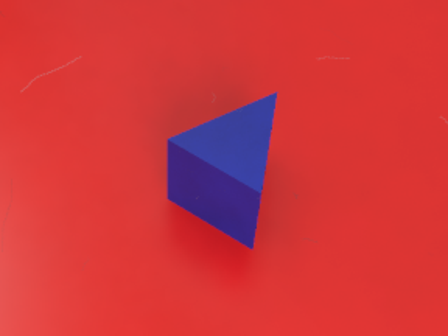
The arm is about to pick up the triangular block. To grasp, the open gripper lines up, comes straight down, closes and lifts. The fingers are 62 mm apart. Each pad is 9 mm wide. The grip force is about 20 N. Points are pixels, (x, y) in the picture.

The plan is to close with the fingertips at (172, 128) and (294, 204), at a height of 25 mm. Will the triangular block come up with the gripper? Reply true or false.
true
